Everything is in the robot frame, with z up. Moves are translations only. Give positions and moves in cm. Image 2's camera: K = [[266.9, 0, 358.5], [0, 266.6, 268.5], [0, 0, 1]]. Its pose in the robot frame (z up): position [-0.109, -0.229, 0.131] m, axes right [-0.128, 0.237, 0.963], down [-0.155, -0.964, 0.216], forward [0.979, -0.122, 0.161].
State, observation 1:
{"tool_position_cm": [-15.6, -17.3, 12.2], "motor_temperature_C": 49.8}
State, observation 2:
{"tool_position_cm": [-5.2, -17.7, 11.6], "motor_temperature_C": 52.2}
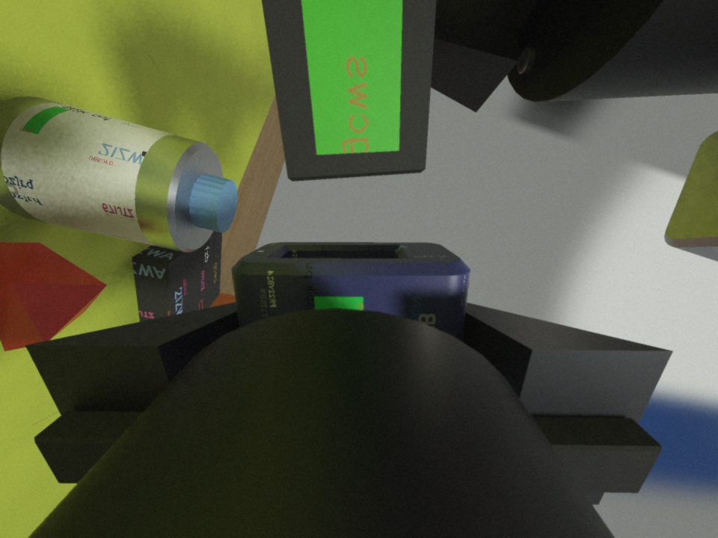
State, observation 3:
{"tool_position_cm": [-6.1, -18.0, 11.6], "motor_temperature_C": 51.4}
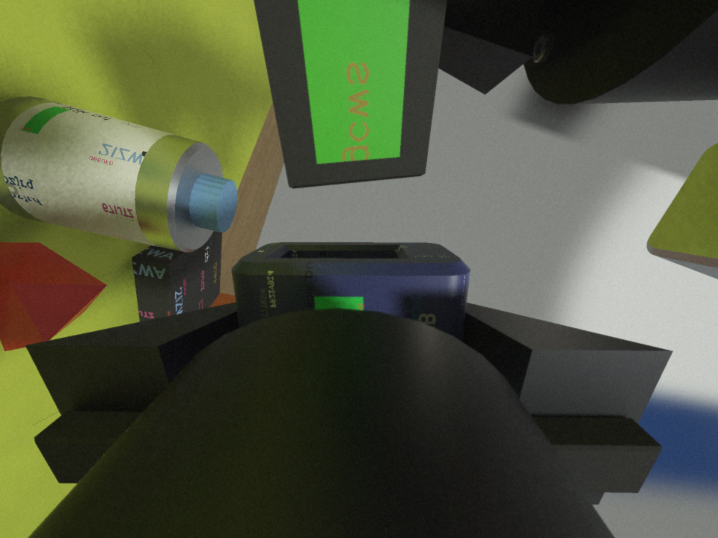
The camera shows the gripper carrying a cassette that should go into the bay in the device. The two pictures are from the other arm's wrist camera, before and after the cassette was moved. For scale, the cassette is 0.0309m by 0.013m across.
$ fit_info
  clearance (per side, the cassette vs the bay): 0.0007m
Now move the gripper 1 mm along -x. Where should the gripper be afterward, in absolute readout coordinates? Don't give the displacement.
[-6.2, -18.0, 11.6]
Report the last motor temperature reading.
51.4 C
